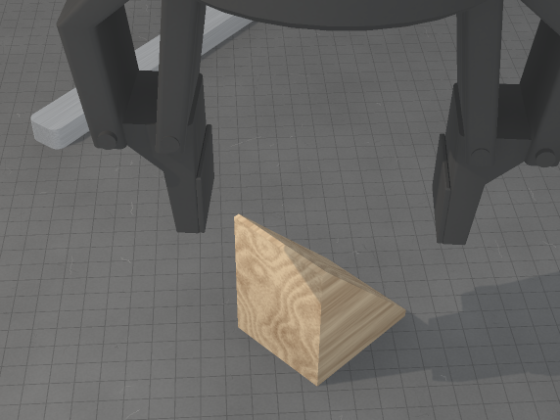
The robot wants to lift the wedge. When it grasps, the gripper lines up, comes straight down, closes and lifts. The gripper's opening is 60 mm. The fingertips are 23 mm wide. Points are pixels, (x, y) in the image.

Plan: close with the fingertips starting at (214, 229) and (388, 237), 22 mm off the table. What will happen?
It slips out of the fingers as they lift.
